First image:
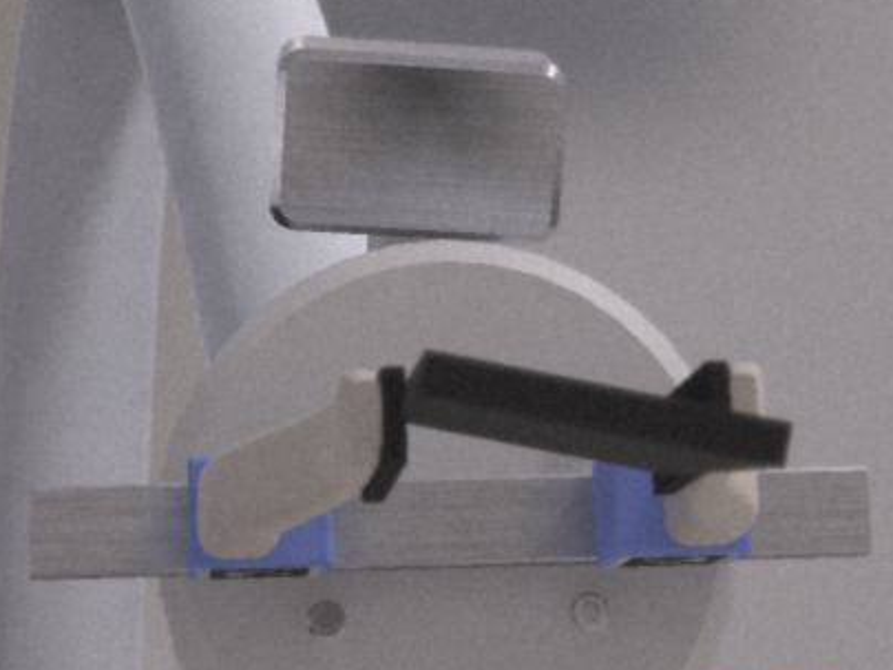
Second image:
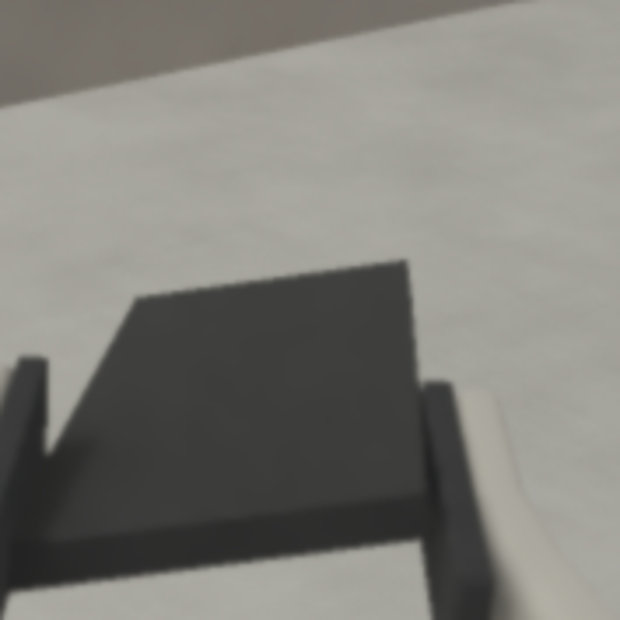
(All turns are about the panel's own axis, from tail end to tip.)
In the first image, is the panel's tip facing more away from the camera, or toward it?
toward
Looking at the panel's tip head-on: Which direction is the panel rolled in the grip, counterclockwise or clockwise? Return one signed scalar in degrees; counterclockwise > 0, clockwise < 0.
-12
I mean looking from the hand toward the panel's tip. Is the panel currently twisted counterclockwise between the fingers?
yes
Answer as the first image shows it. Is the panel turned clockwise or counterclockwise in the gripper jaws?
clockwise
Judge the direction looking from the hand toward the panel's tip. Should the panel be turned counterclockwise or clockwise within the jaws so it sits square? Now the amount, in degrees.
clockwise, 12 deg
